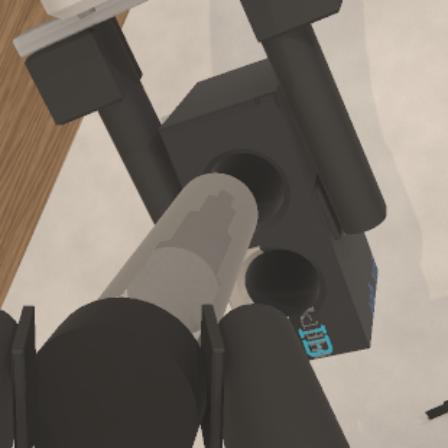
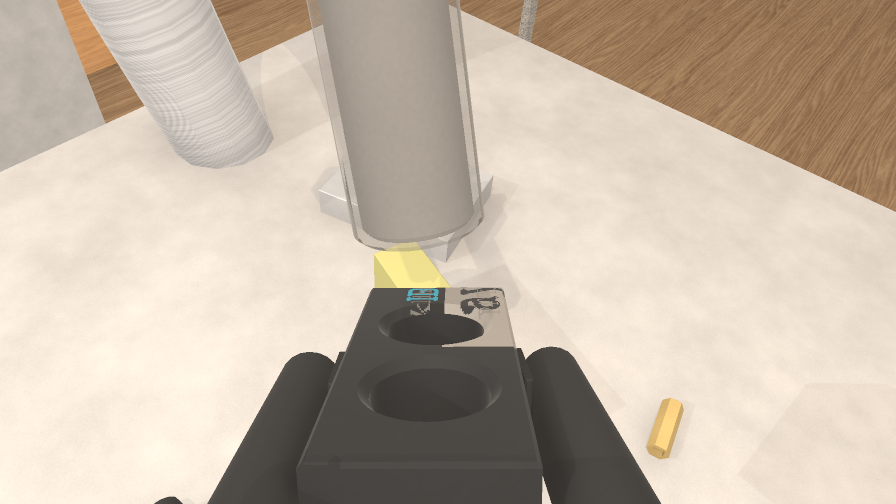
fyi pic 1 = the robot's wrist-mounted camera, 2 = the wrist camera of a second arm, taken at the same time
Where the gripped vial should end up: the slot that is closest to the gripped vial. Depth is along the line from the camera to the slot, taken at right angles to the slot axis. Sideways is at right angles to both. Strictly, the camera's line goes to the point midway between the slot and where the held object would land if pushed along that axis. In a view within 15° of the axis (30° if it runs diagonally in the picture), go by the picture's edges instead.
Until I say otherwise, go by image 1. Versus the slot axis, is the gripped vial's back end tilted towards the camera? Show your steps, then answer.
If it were straight, the gripped vial would be seen about 26° from end-on
It's seen about 16° from end-on
Its back end leans 26 - 16 = 10° towards the camera, so its leading end points away from the camera
Final answer: yes

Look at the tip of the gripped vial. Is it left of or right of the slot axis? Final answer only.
left

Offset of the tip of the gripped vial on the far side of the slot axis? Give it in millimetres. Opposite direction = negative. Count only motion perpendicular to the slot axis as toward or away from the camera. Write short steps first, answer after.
Image 1: leading end at [216, 212], slot at [244, 192]
Image 2: leading end at [419, 228], slot at [429, 384]
Let g be the gap along the axis, d the offset away from image 1's camera, and s the offset to the right in image 1
s ≈ -4.2 mm
In image 1 it looks 7.6 mm out along the axis: 0.41 g + 0.91 d + 0.02 s = 7.6
In image 2 it looks 24.6 mm out along the axis: 0.89 g + 0.3 d + 0.33 s = 24.6
Solving: g = 31.1 mm, d = -5.6 mm
Final answer: -5.6
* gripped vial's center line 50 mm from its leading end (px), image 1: [184, 271]
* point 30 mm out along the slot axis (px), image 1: [224, 234]
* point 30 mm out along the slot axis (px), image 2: [426, 224]
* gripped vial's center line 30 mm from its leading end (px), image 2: [388, 32]
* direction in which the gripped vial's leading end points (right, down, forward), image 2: [0.13, 0.92, 0.37]
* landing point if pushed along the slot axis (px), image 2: [423, 402]
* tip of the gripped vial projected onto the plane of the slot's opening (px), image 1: [238, 170]

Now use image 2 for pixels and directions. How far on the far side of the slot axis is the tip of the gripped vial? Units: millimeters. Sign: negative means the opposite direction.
-6.6

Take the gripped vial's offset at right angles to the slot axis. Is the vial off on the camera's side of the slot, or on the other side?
the camera's side

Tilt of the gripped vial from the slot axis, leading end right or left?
right

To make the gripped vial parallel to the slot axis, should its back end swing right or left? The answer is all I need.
right
